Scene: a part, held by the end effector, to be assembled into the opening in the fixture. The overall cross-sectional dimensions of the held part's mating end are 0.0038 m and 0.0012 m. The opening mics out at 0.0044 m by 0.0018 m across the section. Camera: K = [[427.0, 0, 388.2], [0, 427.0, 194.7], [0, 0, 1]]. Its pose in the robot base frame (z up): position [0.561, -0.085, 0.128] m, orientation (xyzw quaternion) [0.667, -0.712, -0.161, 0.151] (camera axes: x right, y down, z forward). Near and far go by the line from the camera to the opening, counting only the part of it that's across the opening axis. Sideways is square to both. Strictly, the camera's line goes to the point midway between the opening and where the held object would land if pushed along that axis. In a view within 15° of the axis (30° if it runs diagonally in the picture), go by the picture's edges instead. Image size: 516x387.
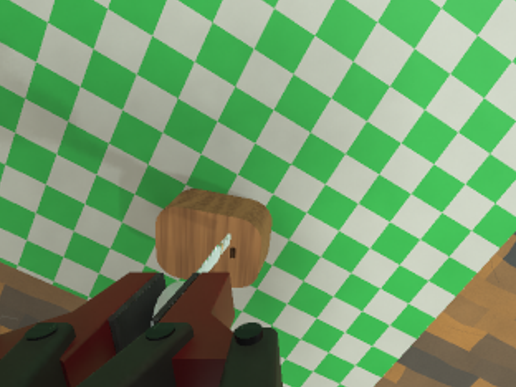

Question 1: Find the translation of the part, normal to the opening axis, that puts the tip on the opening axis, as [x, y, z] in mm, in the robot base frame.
[-7.7, 2.0, 0.0]
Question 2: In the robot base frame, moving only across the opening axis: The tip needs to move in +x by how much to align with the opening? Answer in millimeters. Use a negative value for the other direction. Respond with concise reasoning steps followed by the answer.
Move right ≈ 3.2 mm, along [-0.62, -0.78, 0.00]
Move away from the camera ≈ 7.3 mm, along [-0.78, 0.62, 0.00]
x: 3.2 × -0.62 + 7.3 × -0.78 = -7.7 mm
Final answer: -7.7
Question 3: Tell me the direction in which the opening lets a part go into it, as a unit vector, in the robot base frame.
[0.00, 0.00, -1.00]
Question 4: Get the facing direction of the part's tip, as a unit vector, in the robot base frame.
[-0.08, -0.01, -1.00]
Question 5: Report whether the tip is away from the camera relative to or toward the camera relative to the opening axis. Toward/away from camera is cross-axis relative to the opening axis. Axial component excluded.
toward
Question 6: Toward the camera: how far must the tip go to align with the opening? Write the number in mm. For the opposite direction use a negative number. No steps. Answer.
-7.3
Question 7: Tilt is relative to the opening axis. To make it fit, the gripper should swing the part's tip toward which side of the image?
Left
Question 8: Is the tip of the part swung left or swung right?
It's swung right.
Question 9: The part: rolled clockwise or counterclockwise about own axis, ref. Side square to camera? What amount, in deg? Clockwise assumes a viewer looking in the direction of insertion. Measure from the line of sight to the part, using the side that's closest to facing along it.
Unclear from this view: probably between 4 deg counterclockwise and 44 deg counterclockwise. I'd look again from closer, or from another side.
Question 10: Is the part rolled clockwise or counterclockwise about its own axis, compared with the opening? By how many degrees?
Unclear from this view: probably between 15 deg clockwise and 24 deg counterclockwise. A closer look or another angle would help.
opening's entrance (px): (232, 253)
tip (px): (228, 239)
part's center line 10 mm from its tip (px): (215, 255)
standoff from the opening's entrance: 4.3 mm
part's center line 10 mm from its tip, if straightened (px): (216, 257)
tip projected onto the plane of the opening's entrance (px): (233, 232)
